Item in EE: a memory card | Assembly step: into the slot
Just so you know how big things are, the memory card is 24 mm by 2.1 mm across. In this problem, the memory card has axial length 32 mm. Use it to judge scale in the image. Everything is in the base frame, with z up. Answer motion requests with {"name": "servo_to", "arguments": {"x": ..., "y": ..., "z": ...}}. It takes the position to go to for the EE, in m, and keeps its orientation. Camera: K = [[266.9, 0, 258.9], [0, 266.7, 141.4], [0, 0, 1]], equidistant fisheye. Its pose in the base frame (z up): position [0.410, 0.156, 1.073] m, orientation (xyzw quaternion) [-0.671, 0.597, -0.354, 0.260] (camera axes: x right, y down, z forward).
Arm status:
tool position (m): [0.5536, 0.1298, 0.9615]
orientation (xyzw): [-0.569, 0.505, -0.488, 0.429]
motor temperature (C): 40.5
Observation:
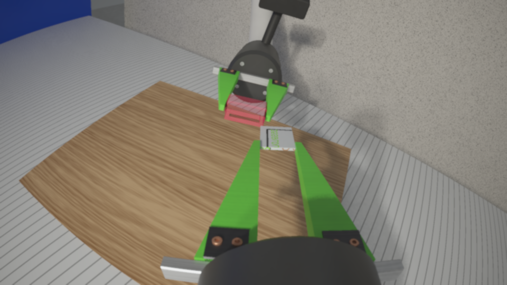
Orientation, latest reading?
[-0.569, 0.505, -0.488, 0.429]
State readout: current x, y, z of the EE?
[0.5536, 0.1298, 0.9615]
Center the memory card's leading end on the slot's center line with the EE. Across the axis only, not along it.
{"name": "servo_to", "arguments": {"x": 0.5540, "y": 0.1549, "z": 0.9635}}
